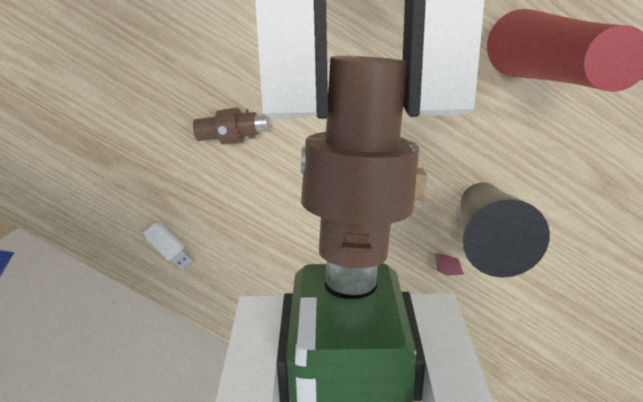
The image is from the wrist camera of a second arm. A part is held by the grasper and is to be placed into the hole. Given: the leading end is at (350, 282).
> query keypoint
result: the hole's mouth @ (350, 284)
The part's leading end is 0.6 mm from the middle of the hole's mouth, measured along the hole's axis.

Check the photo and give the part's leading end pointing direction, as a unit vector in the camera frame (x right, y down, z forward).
[-0.05, 0.94, 0.33]
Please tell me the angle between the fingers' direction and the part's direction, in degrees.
6
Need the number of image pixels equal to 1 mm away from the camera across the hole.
2.4
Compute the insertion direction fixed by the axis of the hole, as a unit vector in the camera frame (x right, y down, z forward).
[0.02, 0.92, 0.38]
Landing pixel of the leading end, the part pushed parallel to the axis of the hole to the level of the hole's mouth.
(350, 285)
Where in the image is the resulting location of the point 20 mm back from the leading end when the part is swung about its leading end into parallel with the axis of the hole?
(350, 199)
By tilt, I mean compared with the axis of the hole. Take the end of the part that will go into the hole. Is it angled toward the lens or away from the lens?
Toward the lens
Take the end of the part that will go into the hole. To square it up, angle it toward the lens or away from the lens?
Away from the lens
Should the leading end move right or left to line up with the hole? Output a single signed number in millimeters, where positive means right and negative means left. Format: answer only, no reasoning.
0.0
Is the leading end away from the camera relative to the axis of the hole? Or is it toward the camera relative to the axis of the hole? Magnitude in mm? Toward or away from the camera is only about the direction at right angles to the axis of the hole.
0.2 mm toward
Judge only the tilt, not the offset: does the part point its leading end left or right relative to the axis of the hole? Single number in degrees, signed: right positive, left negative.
-4
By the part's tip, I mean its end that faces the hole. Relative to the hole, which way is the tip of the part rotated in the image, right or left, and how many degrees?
Left, 4 degrees
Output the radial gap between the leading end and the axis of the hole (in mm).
0.2
